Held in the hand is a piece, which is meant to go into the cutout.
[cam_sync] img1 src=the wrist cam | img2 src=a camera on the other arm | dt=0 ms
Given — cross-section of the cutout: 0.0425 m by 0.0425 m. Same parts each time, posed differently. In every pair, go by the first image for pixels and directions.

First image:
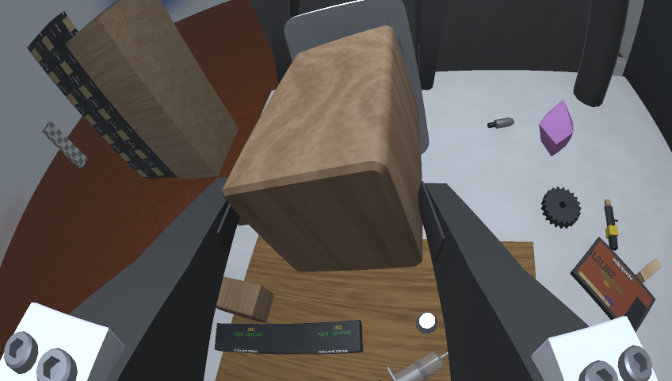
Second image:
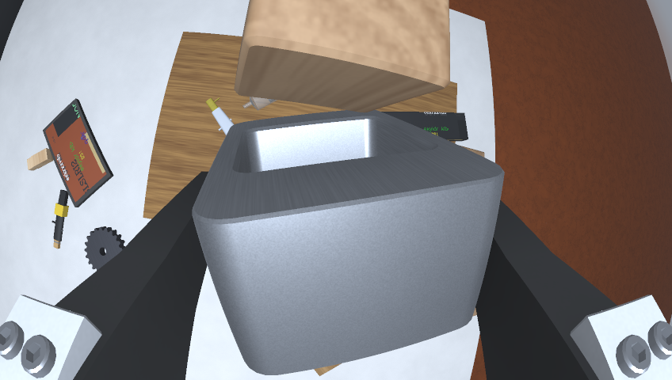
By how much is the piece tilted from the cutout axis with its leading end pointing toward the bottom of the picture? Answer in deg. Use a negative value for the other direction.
-20

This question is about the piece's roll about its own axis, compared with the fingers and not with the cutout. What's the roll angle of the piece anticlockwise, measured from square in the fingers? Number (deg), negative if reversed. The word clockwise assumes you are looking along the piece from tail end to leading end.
25

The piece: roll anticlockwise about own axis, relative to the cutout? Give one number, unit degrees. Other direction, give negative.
7

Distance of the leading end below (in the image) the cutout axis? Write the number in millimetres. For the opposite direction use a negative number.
-6.6

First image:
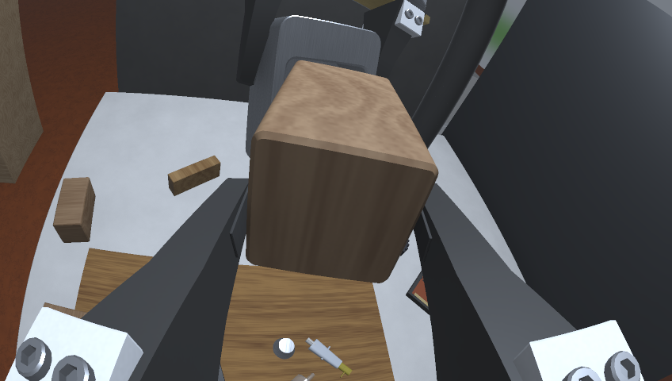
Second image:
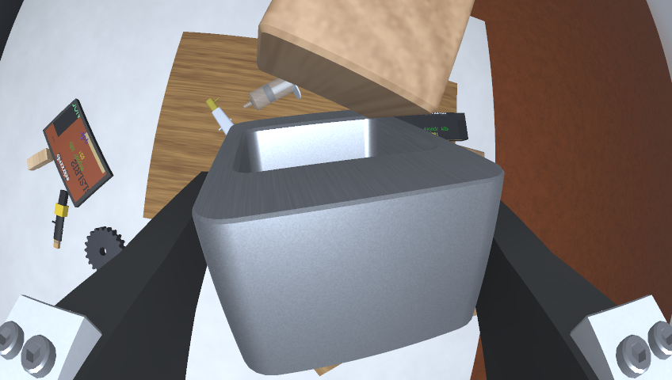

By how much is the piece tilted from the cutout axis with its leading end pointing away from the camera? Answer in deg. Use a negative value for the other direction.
25

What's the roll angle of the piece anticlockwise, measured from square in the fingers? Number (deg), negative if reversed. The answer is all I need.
-10

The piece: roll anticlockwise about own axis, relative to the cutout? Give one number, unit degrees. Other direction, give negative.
-1

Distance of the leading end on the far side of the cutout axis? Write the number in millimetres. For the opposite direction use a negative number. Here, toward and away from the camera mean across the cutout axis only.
-2.3

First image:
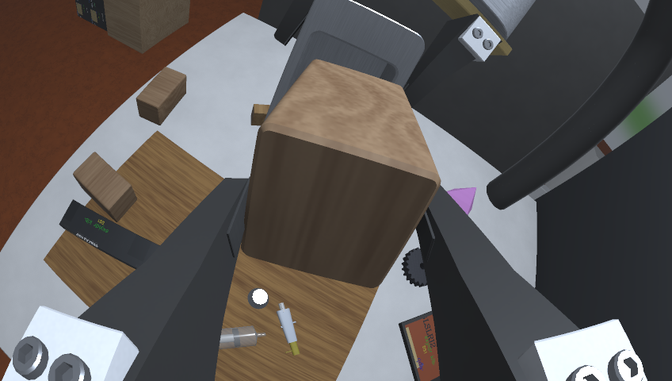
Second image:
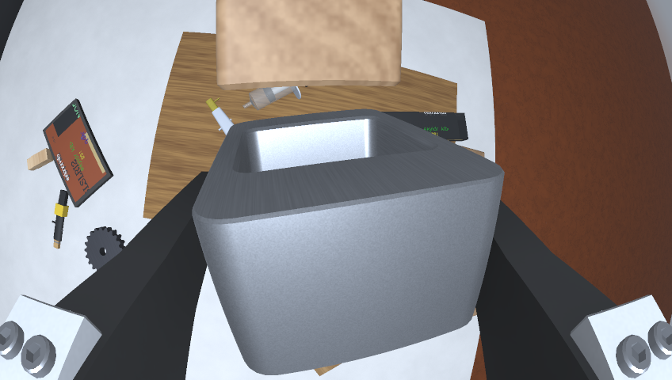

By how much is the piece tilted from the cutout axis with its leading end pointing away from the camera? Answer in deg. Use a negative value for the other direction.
1

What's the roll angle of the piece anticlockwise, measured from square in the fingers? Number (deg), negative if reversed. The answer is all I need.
-15

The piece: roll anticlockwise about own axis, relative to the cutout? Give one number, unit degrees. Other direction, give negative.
8

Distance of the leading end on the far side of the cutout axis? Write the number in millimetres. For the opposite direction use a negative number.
7.5

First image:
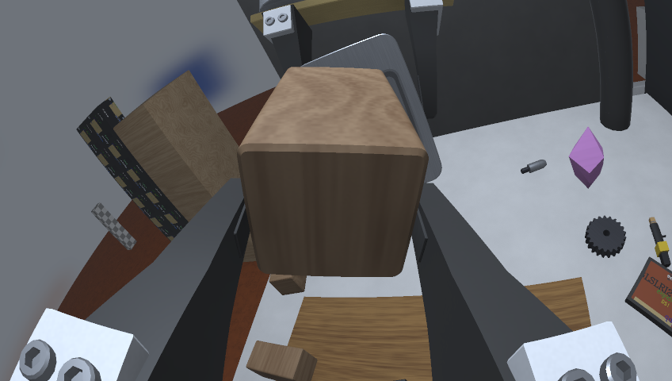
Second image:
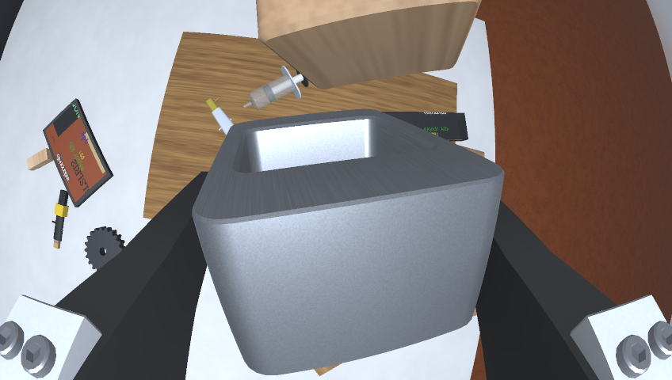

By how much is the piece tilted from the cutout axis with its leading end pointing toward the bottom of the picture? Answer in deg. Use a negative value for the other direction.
-20

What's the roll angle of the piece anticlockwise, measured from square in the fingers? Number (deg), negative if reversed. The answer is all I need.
0

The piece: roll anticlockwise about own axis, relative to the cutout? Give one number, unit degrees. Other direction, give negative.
-25

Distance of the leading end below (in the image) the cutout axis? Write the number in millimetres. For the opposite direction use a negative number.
-5.5

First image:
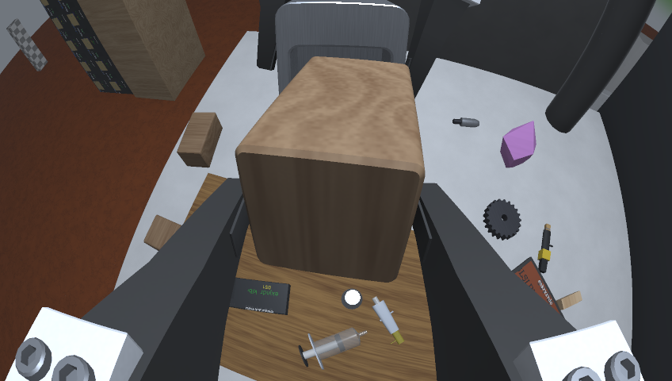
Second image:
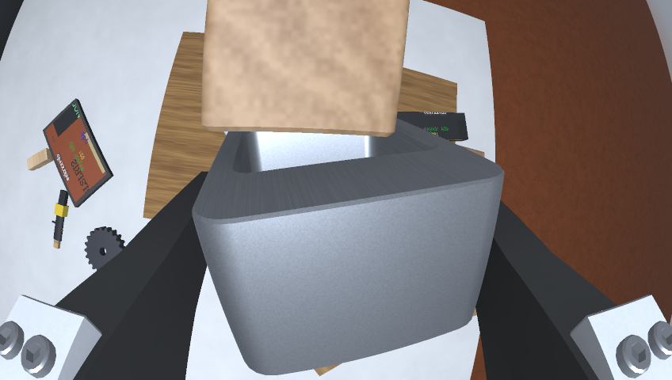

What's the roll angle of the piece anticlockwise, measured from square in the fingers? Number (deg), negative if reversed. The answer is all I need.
0

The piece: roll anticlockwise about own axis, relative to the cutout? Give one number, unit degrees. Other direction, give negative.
0

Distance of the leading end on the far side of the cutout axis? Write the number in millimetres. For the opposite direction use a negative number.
3.2

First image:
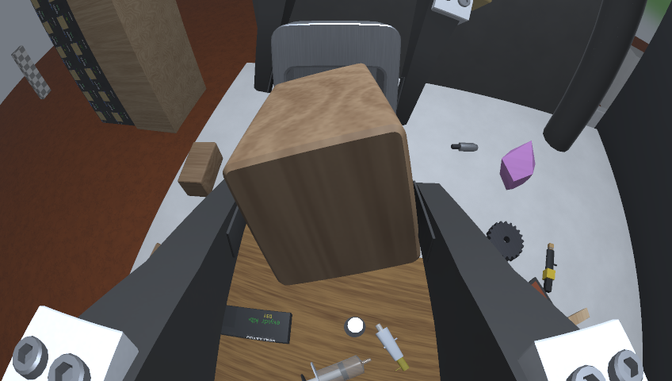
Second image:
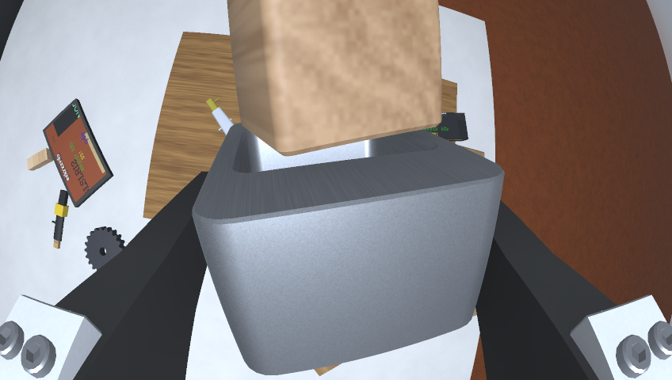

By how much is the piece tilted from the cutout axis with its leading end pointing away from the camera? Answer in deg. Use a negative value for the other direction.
0

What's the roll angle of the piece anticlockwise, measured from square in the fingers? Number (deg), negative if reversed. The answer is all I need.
16

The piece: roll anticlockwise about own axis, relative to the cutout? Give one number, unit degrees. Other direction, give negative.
14

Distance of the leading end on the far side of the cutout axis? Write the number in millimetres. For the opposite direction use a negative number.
0.1
